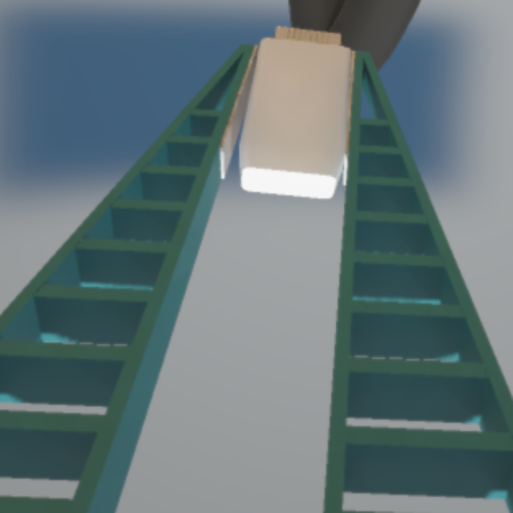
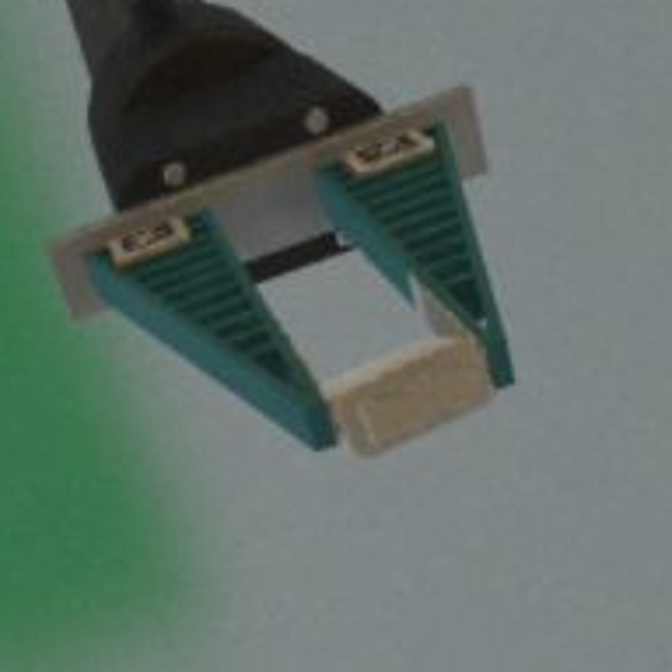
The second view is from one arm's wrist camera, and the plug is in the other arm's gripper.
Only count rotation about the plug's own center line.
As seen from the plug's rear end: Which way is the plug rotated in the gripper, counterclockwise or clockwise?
Clockwise
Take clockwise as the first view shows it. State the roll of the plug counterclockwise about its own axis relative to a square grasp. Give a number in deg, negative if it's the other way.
-6
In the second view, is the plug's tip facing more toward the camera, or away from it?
Toward
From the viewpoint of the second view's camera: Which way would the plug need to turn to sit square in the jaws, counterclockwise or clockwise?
Clockwise
